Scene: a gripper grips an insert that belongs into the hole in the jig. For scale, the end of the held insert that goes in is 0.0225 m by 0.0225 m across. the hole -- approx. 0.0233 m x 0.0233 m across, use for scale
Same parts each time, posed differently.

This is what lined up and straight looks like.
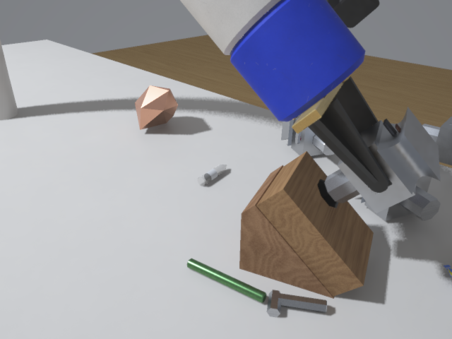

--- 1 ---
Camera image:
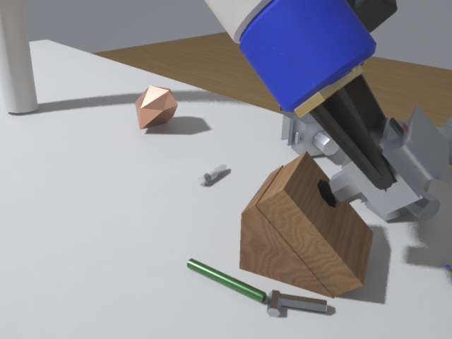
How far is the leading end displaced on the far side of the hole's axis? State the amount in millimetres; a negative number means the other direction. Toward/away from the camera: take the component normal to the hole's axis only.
-6.9
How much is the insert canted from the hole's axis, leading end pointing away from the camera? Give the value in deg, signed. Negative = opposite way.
4
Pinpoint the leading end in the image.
(339, 190)
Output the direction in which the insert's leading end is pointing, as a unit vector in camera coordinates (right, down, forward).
[-0.61, 0.46, 0.65]

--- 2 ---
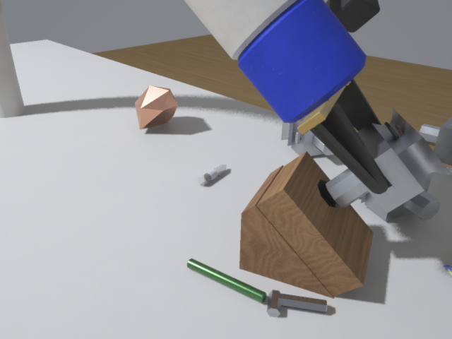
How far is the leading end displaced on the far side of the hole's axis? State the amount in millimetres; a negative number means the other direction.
0.2
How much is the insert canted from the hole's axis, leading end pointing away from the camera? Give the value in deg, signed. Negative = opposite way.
-16
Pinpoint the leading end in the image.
(334, 196)
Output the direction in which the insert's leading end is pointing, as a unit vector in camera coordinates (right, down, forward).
[-0.74, 0.58, 0.35]

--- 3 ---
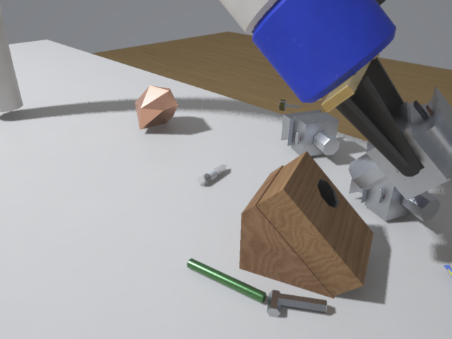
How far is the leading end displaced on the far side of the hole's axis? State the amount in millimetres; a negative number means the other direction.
-0.2
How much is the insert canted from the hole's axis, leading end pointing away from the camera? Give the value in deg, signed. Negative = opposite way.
0
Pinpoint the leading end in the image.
(357, 176)
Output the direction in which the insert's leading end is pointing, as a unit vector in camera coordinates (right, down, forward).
[-0.65, 0.48, 0.60]

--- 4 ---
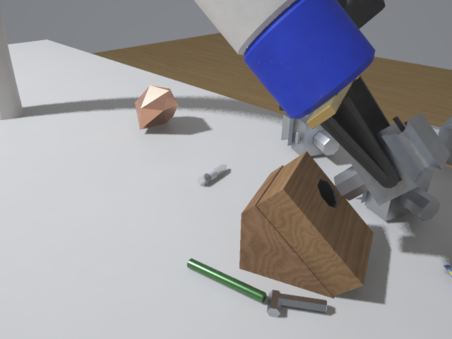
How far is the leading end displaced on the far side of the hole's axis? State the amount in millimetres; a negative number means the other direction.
10.3
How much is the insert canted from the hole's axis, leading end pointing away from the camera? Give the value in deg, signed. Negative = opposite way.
-1
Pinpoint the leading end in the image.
(342, 187)
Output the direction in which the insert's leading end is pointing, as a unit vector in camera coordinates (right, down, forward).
[-0.65, 0.48, 0.59]

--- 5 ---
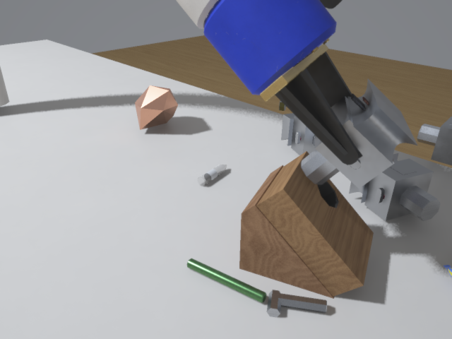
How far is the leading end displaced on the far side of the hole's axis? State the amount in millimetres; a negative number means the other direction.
-11.1
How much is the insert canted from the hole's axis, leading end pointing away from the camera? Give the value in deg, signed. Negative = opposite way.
-5
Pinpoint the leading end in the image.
(310, 173)
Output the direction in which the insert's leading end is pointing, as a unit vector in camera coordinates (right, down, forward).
[-0.63, 0.59, 0.50]

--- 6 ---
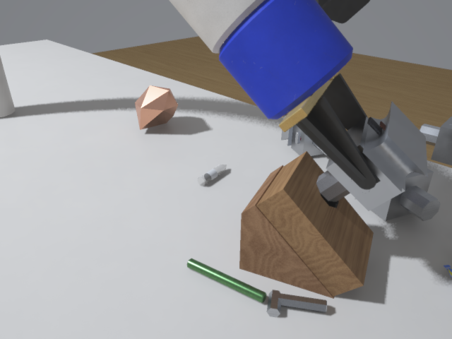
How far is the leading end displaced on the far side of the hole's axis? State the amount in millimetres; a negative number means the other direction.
-1.1
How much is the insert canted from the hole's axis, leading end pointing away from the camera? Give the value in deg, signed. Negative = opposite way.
3
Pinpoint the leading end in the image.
(326, 189)
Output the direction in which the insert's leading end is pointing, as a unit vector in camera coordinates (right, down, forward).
[-0.59, 0.51, 0.63]

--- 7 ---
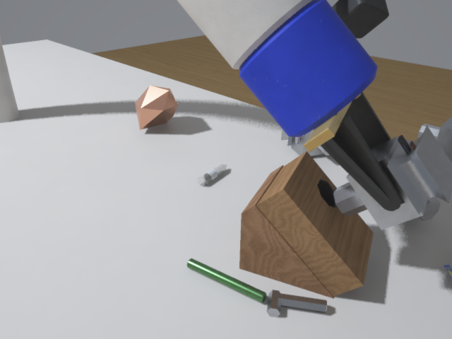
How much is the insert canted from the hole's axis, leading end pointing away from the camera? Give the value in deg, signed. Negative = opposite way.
2
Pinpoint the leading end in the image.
(342, 202)
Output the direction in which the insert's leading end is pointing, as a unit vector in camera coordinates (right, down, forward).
[-0.65, 0.41, 0.64]
